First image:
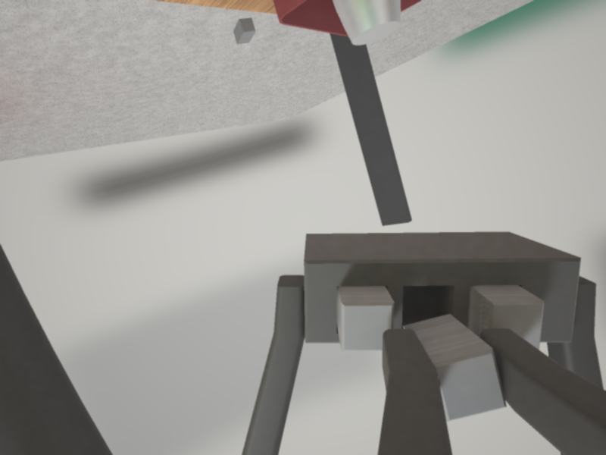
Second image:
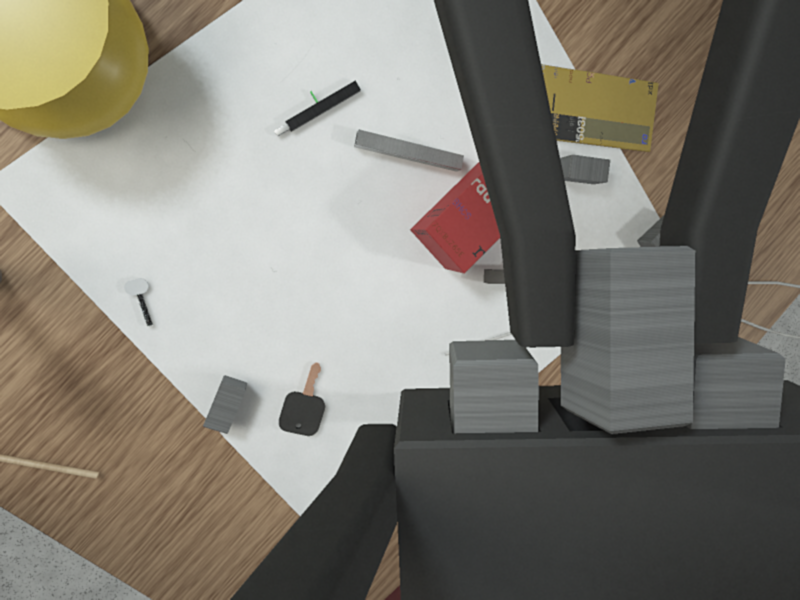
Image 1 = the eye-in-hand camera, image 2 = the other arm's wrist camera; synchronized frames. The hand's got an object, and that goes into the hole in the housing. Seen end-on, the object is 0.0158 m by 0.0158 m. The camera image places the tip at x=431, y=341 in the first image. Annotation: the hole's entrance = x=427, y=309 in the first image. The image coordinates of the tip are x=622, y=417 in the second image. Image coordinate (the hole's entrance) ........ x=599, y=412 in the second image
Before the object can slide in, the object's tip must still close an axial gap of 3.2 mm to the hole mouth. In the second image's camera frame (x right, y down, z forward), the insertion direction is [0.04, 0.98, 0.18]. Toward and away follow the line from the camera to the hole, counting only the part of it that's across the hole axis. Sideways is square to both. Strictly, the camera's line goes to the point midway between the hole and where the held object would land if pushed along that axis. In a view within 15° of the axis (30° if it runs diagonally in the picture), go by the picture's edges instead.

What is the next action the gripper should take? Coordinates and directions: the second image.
Tilt the object's tail end 6° toward the camera, pivoting on its tip. Twist it 14° clockwise, as seen from its tail end. Move the object 4.1 mm left and 9.0 mm away from the camera. Then guide it straight in.
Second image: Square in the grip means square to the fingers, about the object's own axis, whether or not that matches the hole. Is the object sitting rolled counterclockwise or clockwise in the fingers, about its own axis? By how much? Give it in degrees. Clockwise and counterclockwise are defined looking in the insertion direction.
counterclockwise, 14°
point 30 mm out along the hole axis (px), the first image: x=462, y=354
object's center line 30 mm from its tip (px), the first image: x=468, y=385
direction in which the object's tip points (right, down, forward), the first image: [0.02, -0.07, 1.00]
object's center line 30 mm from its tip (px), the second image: x=623, y=254
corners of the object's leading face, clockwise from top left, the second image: x=566, y=410, x=631, y=404, x=684, y=426, x=611, y=433
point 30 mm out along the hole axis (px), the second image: x=604, y=266
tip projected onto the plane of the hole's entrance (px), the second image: x=621, y=433
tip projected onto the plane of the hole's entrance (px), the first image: x=428, y=337
